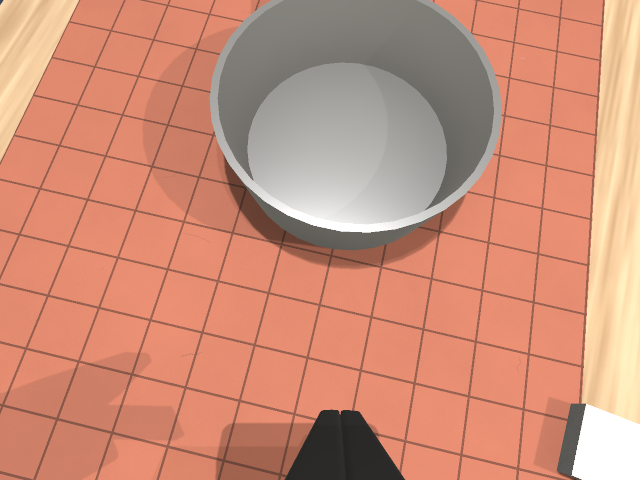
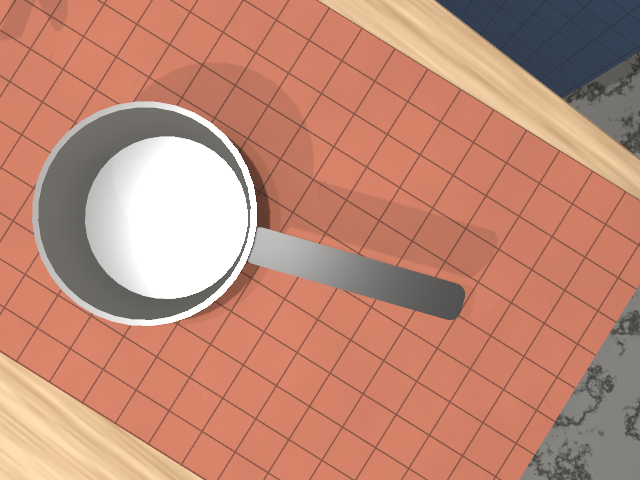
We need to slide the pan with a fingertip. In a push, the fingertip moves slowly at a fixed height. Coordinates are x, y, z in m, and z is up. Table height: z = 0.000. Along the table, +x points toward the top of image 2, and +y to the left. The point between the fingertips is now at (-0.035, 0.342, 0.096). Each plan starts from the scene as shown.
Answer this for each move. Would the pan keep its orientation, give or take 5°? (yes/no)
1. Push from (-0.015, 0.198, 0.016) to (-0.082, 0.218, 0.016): no
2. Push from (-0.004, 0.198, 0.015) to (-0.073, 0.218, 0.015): no
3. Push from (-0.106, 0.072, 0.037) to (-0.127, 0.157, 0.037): no
